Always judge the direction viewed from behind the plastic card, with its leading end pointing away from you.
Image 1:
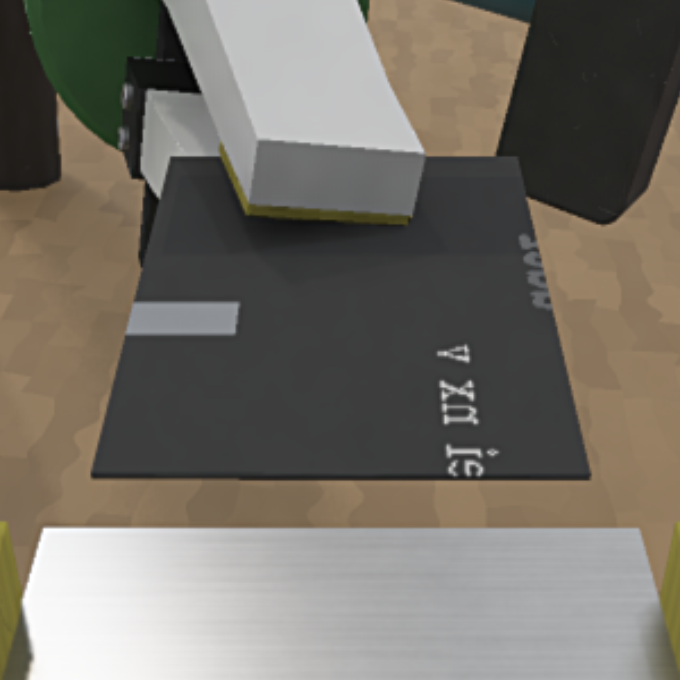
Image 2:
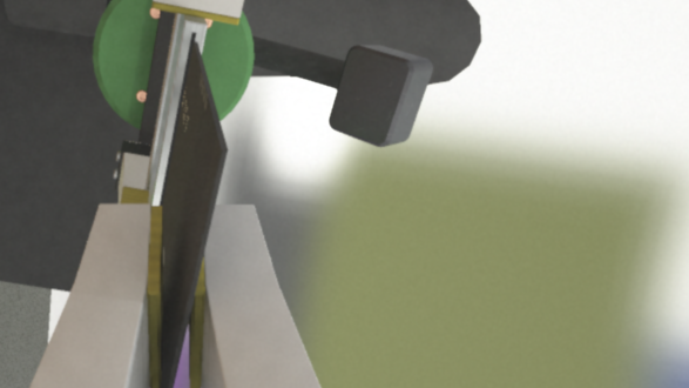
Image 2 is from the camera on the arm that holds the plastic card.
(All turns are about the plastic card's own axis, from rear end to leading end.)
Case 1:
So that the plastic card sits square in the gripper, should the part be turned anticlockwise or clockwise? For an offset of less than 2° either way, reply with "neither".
anticlockwise

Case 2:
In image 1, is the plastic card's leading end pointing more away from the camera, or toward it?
toward
